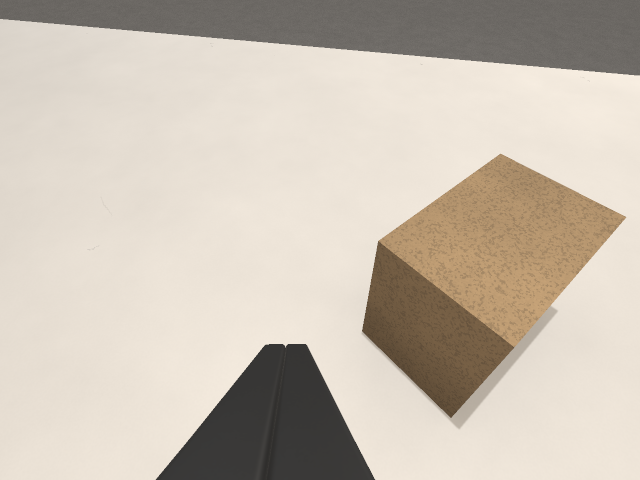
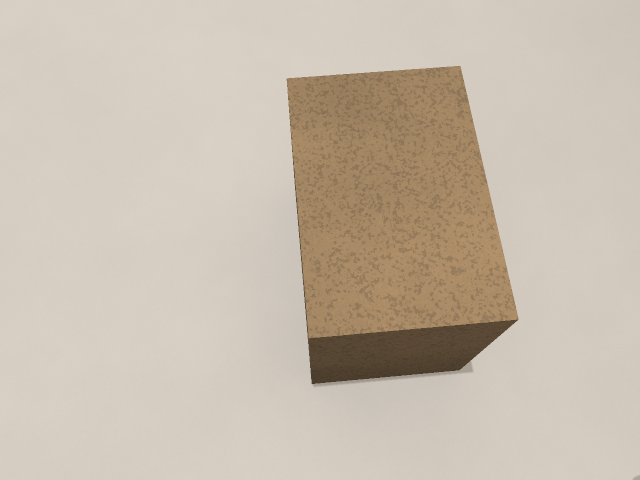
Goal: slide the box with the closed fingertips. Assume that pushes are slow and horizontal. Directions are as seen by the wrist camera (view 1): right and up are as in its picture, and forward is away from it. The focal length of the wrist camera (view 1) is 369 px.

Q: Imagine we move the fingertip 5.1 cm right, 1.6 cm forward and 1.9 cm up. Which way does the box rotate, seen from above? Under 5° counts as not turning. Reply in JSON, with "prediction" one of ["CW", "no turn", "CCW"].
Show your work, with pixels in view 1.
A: The push goes from (286, 358) to (432, 292).
In view 1, it goes mostly right.
The center of mass is at (476, 281). Projected to the push's height, it's at (483, 269).
The push's line passes through the center of mass.
Pushing right, through the center of mass, slides it with almost no turn.
Answer: {"prediction": "no turn"}

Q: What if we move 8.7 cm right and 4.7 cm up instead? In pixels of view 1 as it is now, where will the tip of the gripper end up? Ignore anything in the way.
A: (560, 209)

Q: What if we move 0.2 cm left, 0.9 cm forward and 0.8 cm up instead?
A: (283, 326)
